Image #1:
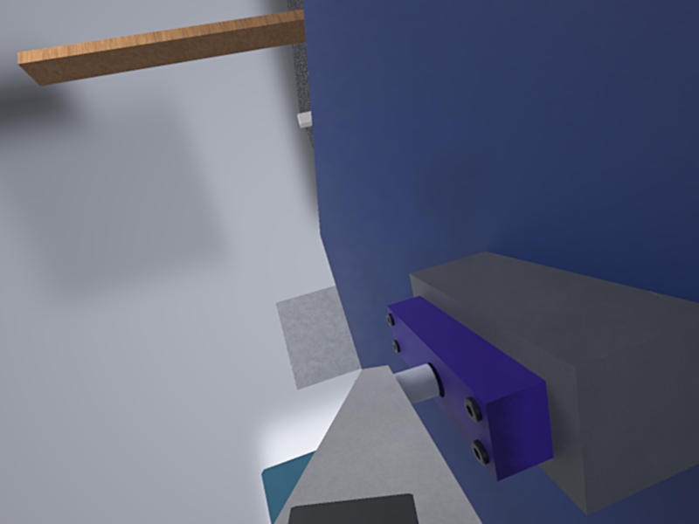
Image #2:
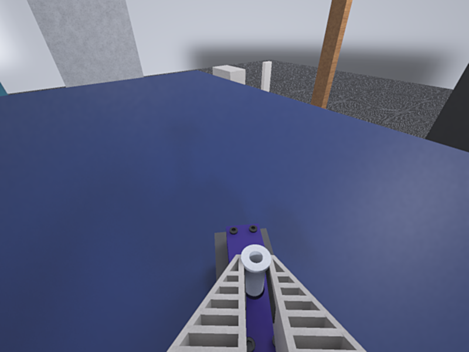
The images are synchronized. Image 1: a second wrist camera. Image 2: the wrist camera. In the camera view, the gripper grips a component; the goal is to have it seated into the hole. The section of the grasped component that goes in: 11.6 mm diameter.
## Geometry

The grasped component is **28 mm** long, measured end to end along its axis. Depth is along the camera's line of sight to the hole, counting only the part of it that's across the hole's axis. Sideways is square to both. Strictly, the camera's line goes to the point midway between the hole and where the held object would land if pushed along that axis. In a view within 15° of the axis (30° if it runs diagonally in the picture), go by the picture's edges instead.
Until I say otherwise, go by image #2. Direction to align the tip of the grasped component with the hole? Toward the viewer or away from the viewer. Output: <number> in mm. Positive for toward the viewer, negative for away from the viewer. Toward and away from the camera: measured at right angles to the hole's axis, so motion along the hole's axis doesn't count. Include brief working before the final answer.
Image #2: tip at x=253, y=286, hole at x=253, y=288
Image #1: tip at x=431, y=379, hole at x=435, y=379
Let g be the gap along the axis, d the offset away from image #2's camera, and s the offset to the right in image #2
s ≈ -0.2 mm
In image #2 it looks 1.2 mm out along the axis: 0.44 g + 0.9 d = 1.2
In image #1 it looks 1.4 mm out along the axis: 0.96 g + 0.17 d - 0.23 s = 1.4
Solving: g = 1.3 mm, d = 0.7 mm
Final answer: 0.7
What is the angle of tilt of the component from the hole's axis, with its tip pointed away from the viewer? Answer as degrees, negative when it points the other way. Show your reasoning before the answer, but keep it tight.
Tip at x=253, y=286
20 mm back along its center line: x=255, y=266
If it were straight, that would be at x=255, y=267
The difference has a component of 1.2 px away from the viewer
At about 1.7 px/mm, that's 1.2 / 1.7 = 0.7 mm
Its rear end leans asin(0.7 / 20) = 2° that way, so its tip points toward the viewer
Final answer: -2
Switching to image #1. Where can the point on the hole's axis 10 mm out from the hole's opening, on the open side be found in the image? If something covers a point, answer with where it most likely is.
x=410, y=388
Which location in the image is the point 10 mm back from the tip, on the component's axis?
x=406, y=387
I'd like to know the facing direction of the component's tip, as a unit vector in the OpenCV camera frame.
[0.96, -0.26, 0.12]
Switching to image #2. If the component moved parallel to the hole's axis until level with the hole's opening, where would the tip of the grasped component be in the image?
x=253, y=287
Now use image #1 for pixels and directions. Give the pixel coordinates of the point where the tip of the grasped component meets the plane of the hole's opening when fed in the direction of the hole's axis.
x=434, y=378
